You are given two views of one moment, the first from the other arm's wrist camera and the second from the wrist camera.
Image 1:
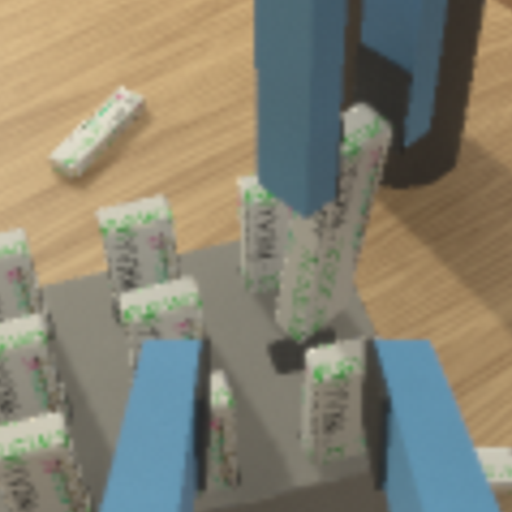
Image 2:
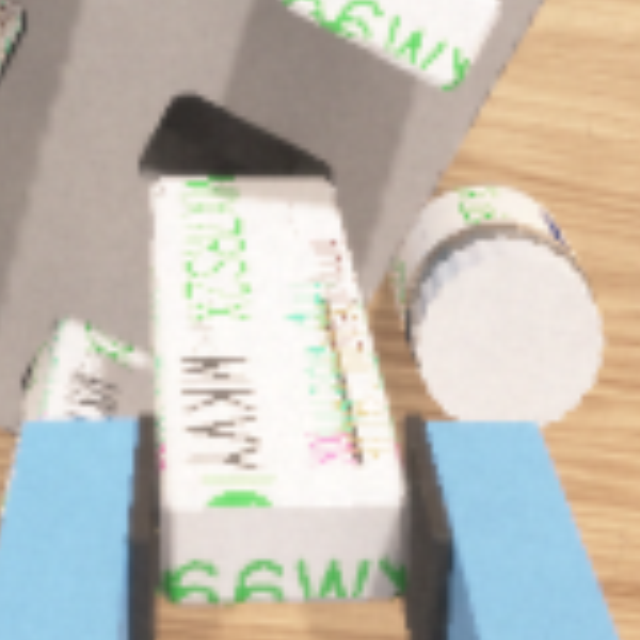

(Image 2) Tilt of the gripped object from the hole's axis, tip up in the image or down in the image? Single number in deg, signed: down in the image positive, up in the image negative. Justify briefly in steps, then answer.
Tip at (240, 220)
50 mm back along its center line: (270, 435)
If it were straight, that would be at (247, 383)
The difference has a component of 53.6 px down in the image
At about 11.04 px/mm, that's 53.6 / 11.04 = 4.9 mm
Its rear end leans asin(4.9 / 50) = 6° that way, so its tip points up in the image
Final answer: -6
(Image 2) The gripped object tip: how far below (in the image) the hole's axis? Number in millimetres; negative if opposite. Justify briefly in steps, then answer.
Tip at (240, 220), hole at (236, 172)
Gap along the axis ≈ 17.7 mm
Pushed straight in, it lands at (238, 178)
Its miss has a component of 5.6 px down in the image
Scale that way ≈ 8.45 px/mm
Offset = 5.6 / 8.45 = 0.7 mm
Final answer: 0.7
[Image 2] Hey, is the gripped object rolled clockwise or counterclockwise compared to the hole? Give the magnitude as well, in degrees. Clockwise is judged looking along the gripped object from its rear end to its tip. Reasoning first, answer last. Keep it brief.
Across its tip, its midline runs from (158, 221) to (321, 219)
Matched to the hole, that would run from (167, 185) to (311, 254)
So it's rolled about 28° counterclockwise
Final answer: 28 degrees counterclockwise
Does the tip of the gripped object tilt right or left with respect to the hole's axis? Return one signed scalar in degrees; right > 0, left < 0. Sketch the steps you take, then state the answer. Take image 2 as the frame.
Tip at (240, 220)
50 mm back along its center line: (270, 435)
If it were straight, that would be at (247, 383)
The difference has a component of 23.1 px right
At about 11.82 px/mm, that's 23.1 / 11.82 = 2.0 mm
Its rear end leans asin(2.0 / 50) = 2° that way, so its tip points left
Final answer: -2
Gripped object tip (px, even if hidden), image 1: (310, 313)
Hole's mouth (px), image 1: (306, 351)
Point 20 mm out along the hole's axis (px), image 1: (308, 307)
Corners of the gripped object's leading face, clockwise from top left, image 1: (277, 321), (322, 287), (344, 306), (299, 341)
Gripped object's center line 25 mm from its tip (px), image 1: (323, 256)
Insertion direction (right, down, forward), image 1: [0.02, 0.56, 0.83]
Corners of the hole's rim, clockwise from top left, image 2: (178, 85), (342, 169), (292, 257), (130, 175)
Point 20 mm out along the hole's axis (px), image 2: (238, 220)
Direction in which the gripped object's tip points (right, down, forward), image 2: [-0.04, -0.48, 0.88]
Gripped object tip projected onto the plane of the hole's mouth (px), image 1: (309, 351)
